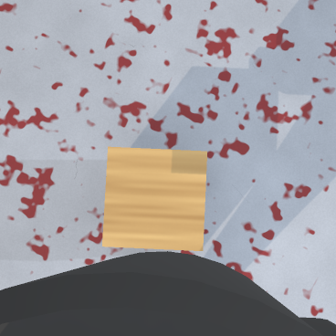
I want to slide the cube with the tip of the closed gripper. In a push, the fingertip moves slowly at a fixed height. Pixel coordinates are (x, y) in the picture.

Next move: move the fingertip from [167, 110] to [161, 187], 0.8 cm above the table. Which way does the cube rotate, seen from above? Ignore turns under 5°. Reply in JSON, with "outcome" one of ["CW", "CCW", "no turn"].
{"outcome": "no turn"}

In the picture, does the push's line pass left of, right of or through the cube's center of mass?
Through it

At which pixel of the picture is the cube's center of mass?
[158, 201]
